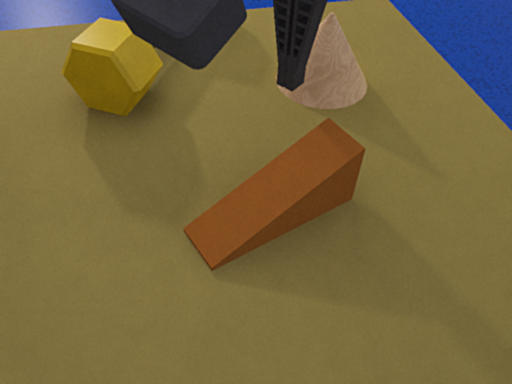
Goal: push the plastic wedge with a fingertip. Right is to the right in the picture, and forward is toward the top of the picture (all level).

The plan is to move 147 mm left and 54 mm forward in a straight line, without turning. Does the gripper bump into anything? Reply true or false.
true
